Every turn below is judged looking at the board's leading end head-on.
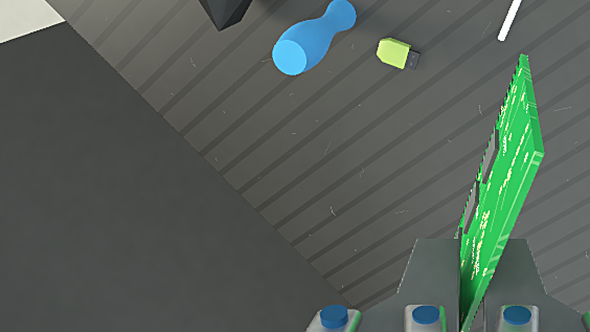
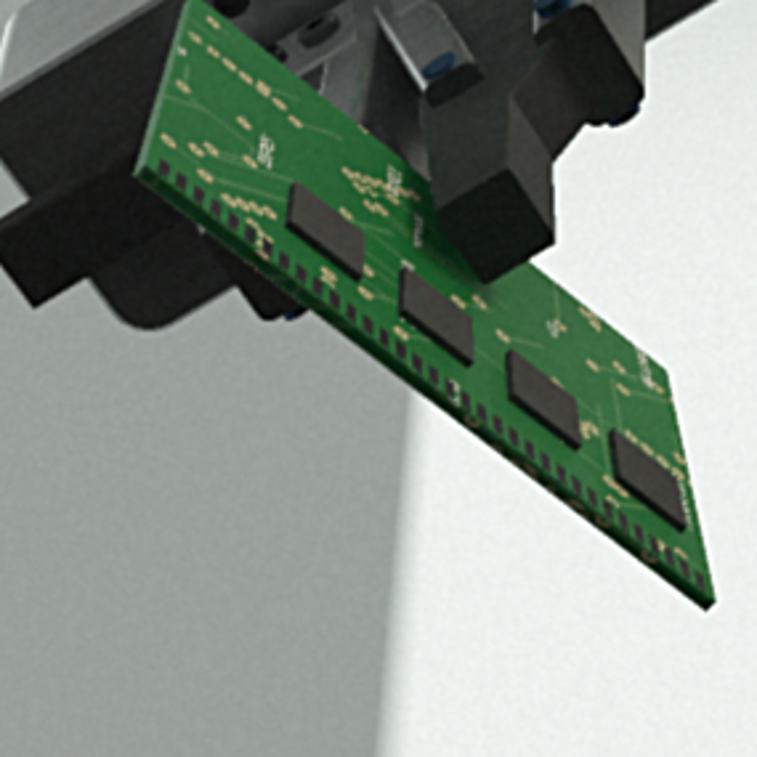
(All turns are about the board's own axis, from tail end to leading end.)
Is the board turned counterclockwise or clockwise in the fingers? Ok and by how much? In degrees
Counterclockwise, 18 degrees
